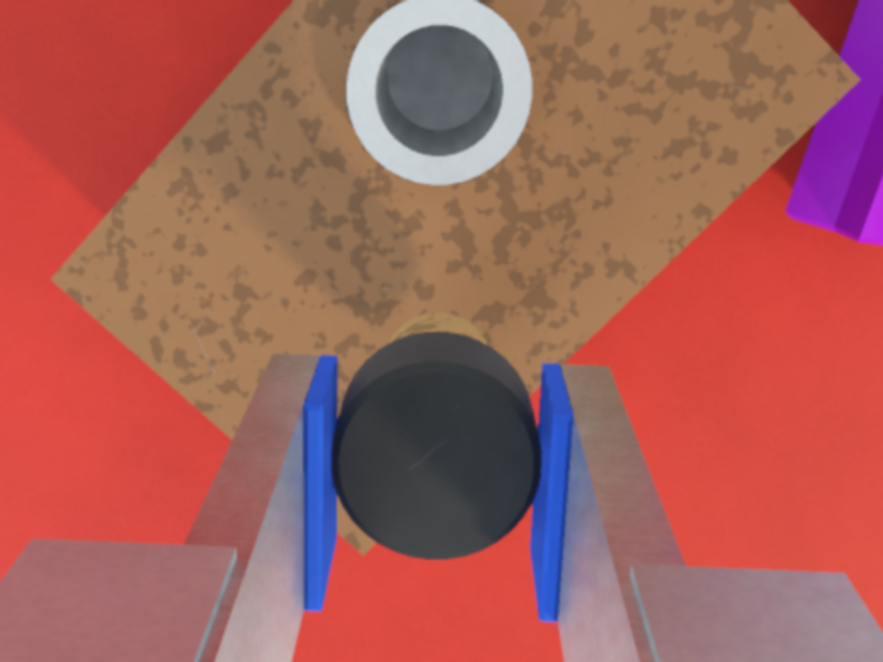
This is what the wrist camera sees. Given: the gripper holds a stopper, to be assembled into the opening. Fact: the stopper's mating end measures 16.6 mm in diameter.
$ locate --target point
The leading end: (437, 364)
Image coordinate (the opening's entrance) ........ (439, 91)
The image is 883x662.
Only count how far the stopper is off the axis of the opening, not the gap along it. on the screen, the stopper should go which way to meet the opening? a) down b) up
b
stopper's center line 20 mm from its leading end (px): (436, 407)
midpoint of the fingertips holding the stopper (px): (436, 454)
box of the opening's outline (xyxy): [375, 24, 502, 156]
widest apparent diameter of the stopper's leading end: 106 px
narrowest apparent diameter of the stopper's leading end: 101 px
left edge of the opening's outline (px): (375, 91)

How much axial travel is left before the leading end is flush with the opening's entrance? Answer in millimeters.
Unclear when looking along the axis: roughly 0 to 15 mm. A side view would help.
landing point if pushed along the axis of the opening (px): (437, 351)
